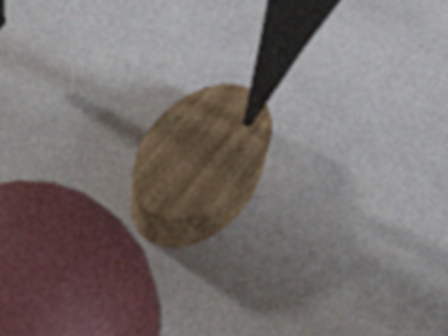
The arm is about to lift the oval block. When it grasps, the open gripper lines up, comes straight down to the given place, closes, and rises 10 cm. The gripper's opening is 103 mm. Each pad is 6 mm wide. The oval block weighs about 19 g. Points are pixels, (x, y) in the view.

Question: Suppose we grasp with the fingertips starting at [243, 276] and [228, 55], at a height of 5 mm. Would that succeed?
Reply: No
